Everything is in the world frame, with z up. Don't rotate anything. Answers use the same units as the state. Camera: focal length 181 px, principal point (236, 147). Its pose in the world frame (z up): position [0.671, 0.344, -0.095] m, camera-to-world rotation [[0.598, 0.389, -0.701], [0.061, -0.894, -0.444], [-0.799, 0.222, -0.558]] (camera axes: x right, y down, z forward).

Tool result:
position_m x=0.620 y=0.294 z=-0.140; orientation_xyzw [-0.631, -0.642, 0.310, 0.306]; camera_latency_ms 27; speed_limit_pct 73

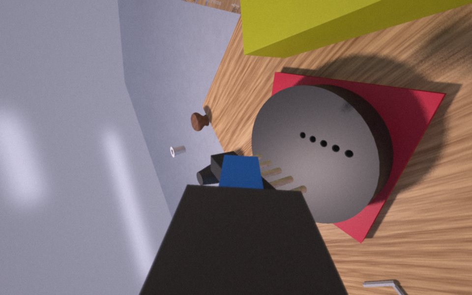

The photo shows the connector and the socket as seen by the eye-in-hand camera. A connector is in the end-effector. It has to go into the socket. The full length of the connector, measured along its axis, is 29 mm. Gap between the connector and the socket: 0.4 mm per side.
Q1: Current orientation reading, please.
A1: [-0.631, -0.642, 0.310, 0.306]

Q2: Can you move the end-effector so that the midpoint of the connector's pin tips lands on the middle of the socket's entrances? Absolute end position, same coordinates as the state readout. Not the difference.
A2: x=0.617 y=0.297 z=-0.186
